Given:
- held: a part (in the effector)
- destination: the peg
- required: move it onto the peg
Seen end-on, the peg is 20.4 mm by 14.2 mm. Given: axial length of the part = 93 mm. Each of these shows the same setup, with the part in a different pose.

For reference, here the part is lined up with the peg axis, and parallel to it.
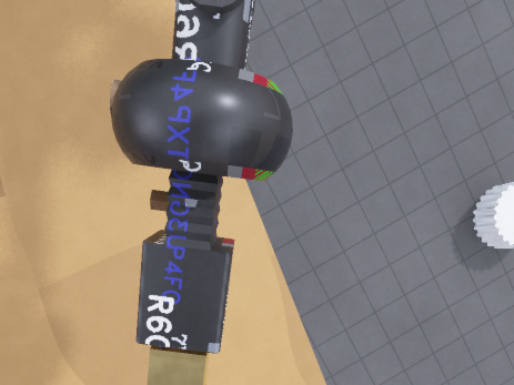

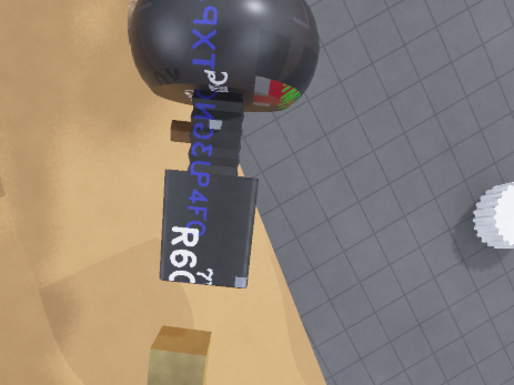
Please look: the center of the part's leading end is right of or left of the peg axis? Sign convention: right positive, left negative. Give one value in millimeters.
4
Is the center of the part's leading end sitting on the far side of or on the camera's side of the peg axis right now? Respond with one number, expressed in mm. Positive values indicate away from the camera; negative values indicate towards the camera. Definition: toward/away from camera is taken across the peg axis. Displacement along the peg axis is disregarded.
0
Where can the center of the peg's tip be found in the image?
(183, 339)
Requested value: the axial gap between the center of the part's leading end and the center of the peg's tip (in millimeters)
19 mm

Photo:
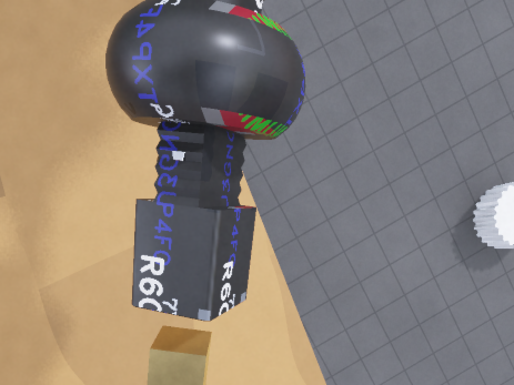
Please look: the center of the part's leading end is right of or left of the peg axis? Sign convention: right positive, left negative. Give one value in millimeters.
1
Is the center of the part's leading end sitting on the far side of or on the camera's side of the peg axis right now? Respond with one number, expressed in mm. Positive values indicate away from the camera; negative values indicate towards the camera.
-4
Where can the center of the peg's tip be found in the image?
(183, 339)
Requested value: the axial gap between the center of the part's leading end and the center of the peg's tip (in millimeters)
11 mm

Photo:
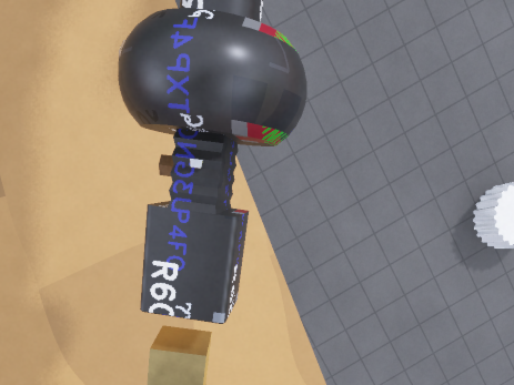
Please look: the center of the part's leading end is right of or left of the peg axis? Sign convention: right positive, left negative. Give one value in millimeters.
2
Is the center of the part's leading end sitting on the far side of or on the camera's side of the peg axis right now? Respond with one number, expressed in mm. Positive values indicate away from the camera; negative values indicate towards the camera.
-2
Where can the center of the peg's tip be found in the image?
(183, 339)
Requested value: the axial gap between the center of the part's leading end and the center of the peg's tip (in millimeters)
10 mm

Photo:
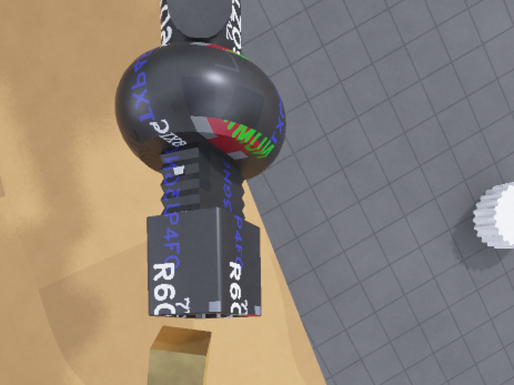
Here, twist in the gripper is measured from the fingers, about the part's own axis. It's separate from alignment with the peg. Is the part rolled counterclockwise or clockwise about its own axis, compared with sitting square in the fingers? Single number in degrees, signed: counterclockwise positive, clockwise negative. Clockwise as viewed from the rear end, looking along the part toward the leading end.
-22
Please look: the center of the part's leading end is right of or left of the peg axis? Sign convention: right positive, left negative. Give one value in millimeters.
6
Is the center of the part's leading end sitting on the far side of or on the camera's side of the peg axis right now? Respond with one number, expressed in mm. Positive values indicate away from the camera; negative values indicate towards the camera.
0
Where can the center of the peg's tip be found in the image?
(183, 339)
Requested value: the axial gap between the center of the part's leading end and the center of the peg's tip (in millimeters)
7 mm

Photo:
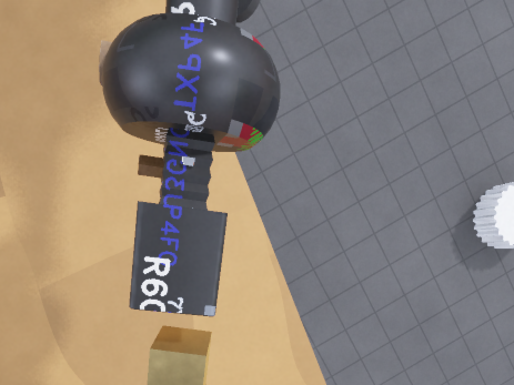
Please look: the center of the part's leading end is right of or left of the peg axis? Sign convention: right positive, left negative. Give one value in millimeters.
-4
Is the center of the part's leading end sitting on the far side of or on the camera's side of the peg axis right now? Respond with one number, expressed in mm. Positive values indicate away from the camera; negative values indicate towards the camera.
1
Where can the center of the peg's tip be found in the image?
(183, 339)
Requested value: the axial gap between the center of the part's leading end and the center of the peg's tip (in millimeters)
10 mm

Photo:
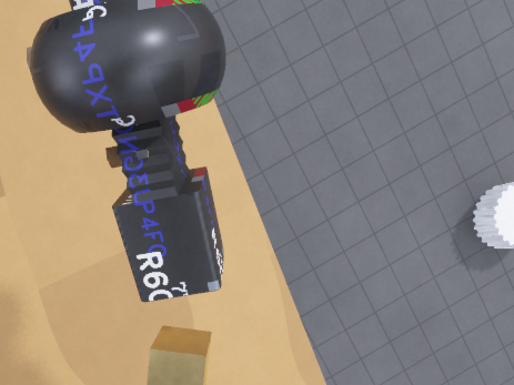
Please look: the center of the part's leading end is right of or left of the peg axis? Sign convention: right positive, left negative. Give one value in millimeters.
-1
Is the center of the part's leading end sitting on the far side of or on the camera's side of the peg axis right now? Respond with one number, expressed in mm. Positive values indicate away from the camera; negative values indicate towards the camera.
7
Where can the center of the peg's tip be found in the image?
(183, 339)
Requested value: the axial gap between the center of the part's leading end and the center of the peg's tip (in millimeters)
16 mm
